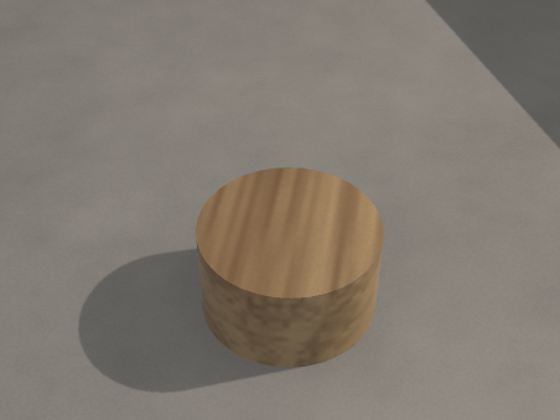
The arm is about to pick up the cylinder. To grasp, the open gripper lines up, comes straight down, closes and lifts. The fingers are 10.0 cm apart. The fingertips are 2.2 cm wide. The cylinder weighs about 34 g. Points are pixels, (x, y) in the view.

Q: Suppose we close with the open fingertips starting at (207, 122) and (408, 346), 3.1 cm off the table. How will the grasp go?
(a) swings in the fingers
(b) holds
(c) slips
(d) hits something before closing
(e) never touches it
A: e
